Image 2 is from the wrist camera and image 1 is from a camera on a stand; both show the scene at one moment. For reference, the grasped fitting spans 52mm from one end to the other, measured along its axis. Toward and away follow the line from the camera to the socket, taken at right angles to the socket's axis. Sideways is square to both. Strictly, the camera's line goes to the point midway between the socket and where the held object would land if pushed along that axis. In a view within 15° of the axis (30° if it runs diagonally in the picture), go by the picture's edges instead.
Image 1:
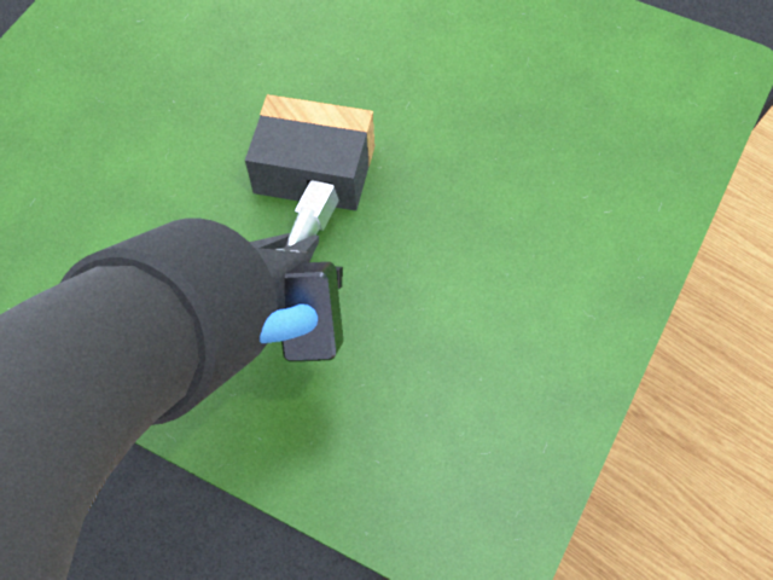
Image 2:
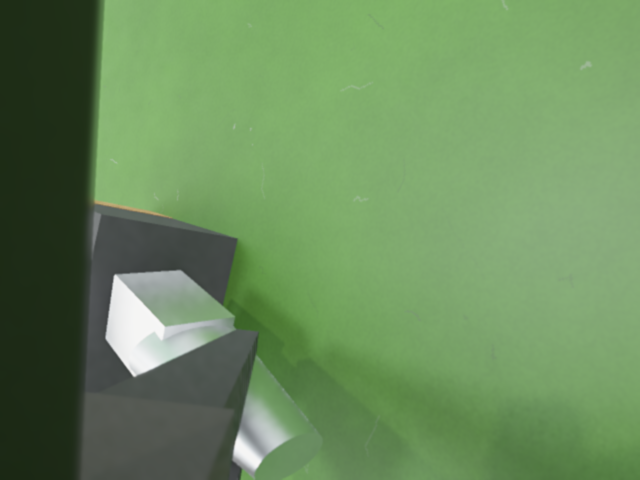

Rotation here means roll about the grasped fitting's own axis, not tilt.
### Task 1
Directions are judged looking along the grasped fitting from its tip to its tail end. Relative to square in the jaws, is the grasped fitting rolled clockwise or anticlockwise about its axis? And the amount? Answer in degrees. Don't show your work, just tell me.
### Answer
0°
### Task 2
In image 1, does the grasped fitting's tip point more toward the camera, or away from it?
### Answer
Away
